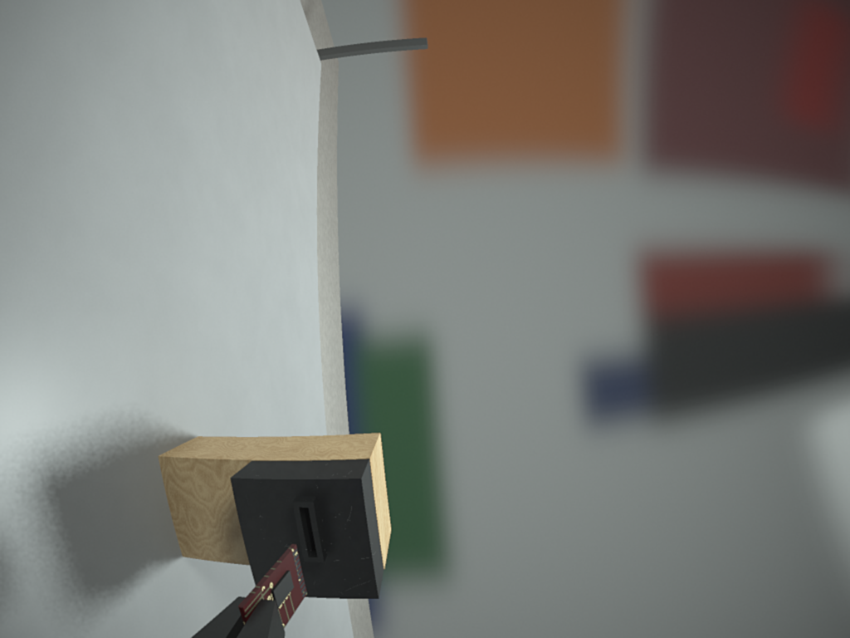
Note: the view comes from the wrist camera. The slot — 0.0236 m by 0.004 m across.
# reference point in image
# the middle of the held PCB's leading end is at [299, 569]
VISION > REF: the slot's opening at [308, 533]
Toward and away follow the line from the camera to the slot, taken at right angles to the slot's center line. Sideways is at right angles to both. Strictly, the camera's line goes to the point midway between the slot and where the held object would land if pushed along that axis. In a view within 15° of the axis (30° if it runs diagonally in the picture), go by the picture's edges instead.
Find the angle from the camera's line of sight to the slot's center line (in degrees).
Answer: 33°
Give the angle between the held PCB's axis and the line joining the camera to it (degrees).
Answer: 42°
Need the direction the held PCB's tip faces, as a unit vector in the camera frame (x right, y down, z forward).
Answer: [0.12, 0.00, 0.99]
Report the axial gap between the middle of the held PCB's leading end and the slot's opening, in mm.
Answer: 26.4 mm
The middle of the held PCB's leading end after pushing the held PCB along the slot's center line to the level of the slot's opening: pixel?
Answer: [317, 535]
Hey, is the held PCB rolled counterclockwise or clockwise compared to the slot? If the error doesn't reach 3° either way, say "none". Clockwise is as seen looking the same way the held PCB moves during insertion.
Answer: none
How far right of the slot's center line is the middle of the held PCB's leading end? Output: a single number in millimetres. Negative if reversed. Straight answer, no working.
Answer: 3.5
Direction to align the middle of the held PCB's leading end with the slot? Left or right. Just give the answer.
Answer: left
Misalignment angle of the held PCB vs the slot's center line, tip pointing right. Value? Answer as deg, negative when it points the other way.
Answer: 6
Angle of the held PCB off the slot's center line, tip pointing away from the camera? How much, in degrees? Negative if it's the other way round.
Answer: -4
